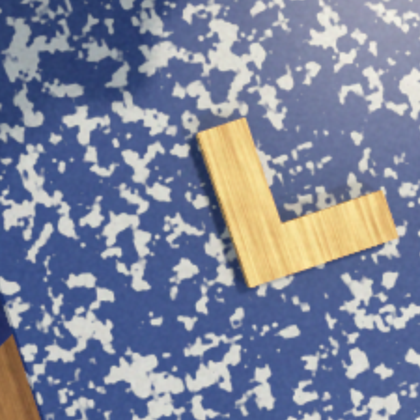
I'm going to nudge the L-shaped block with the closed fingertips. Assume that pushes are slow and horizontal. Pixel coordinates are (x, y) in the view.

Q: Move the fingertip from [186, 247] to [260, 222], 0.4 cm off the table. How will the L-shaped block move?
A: It slides along with almost no turn.

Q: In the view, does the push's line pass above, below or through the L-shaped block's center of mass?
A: Through it
